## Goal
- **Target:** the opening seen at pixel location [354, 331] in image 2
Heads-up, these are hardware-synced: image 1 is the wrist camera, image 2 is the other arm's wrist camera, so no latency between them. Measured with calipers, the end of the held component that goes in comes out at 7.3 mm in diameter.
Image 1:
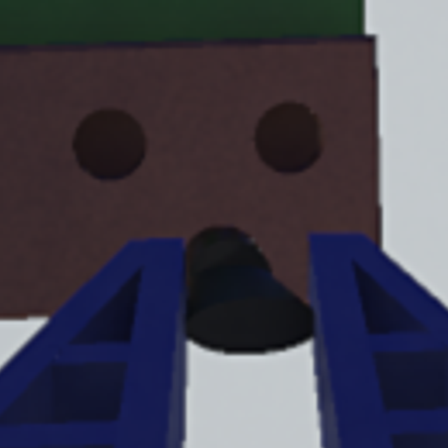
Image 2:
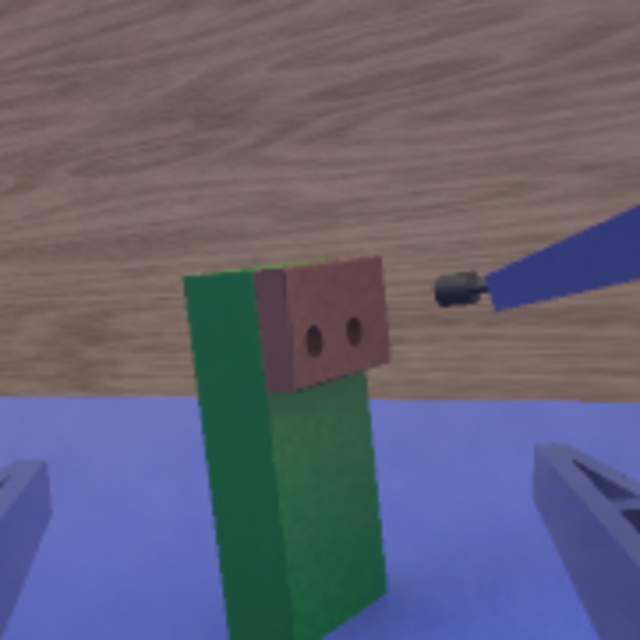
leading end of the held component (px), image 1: [221, 264]
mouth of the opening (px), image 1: [109, 144]
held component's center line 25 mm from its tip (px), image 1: [252, 323]
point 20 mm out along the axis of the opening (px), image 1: [113, 160]
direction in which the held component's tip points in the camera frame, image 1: [-0.16, -0.15, 0.98]
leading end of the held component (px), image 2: [440, 291]
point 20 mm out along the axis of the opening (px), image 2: [426, 328]
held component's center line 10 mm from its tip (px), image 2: [481, 286]
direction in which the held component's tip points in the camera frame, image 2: [-0.85, 0.03, 0.53]
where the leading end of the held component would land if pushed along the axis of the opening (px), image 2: [332, 299]
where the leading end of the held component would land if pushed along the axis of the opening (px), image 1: [199, 227]

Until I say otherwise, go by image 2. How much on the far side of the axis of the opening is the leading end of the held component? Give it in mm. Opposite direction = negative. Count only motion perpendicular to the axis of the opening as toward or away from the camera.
-10

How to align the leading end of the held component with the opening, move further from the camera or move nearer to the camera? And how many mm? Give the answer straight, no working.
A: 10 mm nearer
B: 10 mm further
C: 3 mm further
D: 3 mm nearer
B
